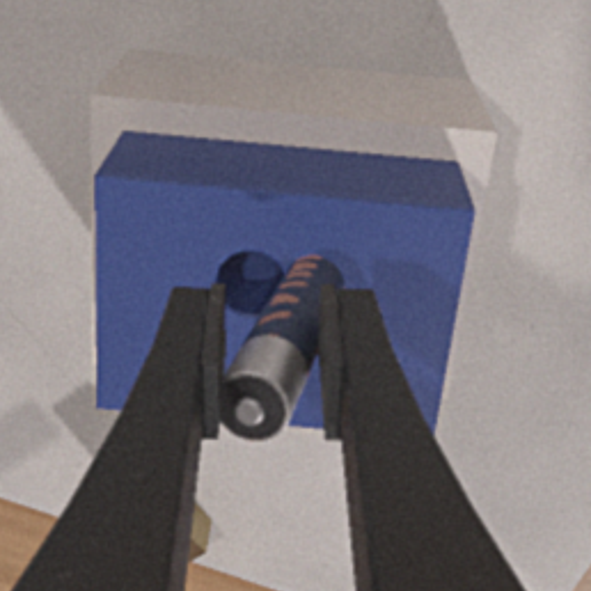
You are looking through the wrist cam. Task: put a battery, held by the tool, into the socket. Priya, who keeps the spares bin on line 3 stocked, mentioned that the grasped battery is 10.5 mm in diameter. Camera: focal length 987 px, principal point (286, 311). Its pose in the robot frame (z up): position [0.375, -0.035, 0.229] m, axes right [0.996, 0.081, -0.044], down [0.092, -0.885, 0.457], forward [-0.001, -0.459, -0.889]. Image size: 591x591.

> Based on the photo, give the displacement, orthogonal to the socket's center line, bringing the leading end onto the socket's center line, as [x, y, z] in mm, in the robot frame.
[-11.4, -6.0, 0.0]
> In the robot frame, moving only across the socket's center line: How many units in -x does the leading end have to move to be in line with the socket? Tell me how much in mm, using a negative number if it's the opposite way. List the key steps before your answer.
Move right ≈ -11.3 mm, along [1.00, -0.02, 0.00]
Move away from the camera ≈ 6.2 mm, along [-0.02, -1.00, 0.00]
x: -11.3 × 1.0 + 6.2 × -0.02 = -11.4 mm
Answer: 11.4
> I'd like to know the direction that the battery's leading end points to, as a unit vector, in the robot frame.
[0.18, -0.04, -0.98]
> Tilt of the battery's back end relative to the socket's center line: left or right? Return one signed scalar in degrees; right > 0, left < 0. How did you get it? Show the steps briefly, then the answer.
Leading end at (314, 283)
30 mm back along its center line: (274, 361)
If it were straight, that would be at (311, 374)
The difference has a component of 37.5 px left
At about 6.99 px/mm, that's 37.5 / 6.99 = 5.4 mm
Its back end leans asin(5.4 / 30) = 10° that way, so its leading end points right
Answer: -10
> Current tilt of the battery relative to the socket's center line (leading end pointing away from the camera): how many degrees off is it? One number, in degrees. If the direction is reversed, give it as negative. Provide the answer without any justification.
2
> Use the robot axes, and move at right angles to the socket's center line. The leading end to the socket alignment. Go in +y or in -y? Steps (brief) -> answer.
Move right ≈ -11.3 mm, along [1.00, -0.02, 0.00]
Move away from the camera ≈ 6.2 mm, along [-0.02, -1.00, 0.00]
y: -11.3 × -0.02 + 6.2 × -1.0 = -6.0 mm
Answer: -y
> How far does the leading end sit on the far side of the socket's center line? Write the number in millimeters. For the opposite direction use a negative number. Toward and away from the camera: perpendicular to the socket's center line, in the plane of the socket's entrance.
-6.2
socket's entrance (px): (250, 283)
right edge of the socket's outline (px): (285, 287)
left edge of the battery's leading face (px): (286, 278)
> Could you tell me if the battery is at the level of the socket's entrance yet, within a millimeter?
no
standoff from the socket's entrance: 9.9 mm
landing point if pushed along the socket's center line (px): (315, 259)
